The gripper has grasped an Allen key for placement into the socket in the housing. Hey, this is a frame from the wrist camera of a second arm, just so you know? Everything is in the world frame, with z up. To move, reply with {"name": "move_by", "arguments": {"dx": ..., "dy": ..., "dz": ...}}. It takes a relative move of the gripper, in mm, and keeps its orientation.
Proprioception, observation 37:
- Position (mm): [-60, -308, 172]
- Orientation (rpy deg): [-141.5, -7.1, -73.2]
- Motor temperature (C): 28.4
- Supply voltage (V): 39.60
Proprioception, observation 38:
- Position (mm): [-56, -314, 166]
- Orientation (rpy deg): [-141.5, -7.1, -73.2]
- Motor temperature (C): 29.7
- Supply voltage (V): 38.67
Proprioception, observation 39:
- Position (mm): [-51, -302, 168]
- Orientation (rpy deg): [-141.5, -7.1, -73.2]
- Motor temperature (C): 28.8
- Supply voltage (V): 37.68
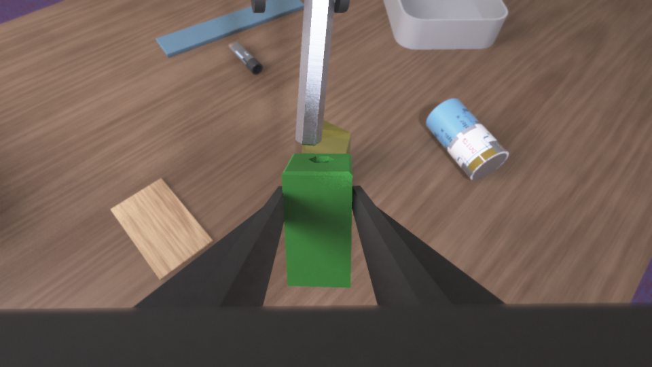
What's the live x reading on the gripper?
-51 mm
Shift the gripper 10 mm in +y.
{"name": "move_by", "arguments": {"dx": 0, "dy": 10, "dz": 0}}
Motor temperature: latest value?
28.8 C
